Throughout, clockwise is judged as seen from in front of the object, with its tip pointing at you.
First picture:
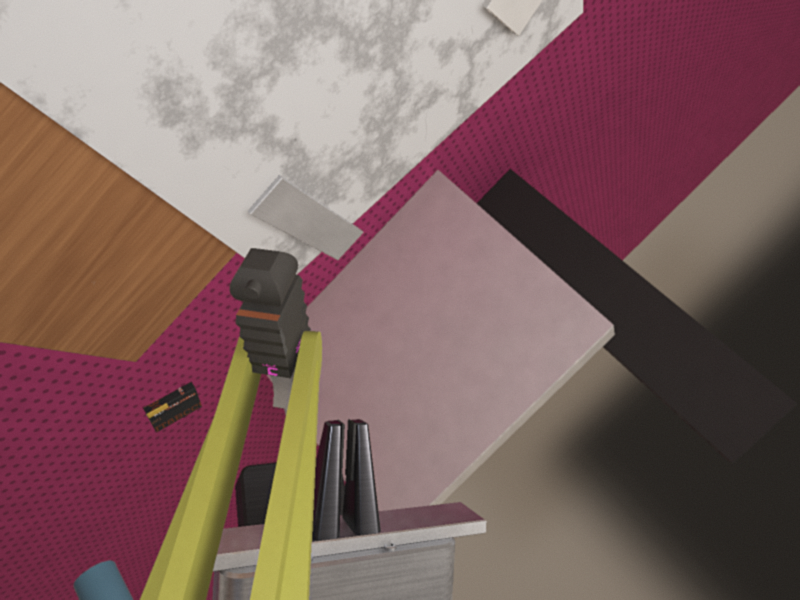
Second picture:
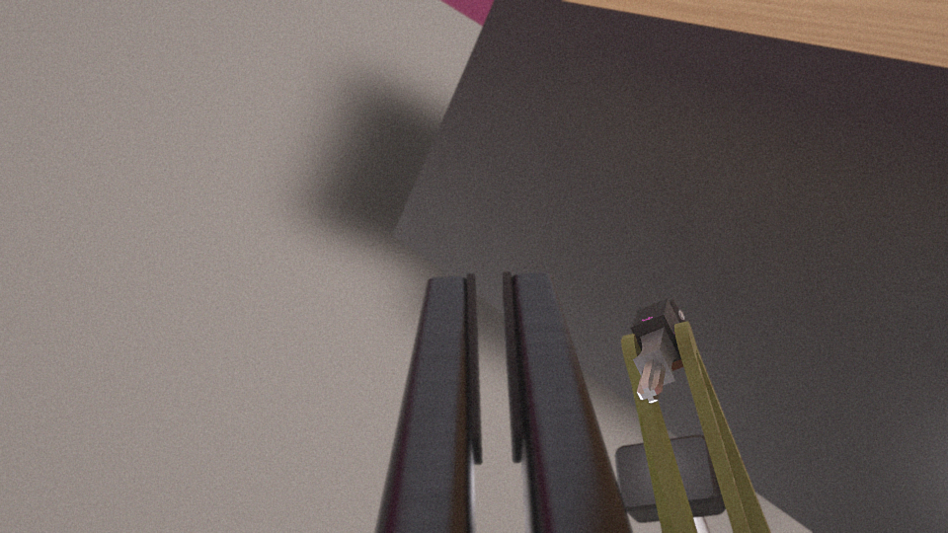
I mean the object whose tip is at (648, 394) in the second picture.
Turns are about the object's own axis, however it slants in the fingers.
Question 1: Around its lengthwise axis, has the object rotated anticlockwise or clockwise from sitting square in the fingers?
anticlockwise

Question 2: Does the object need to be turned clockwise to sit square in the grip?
yes

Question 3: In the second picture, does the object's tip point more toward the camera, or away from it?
toward
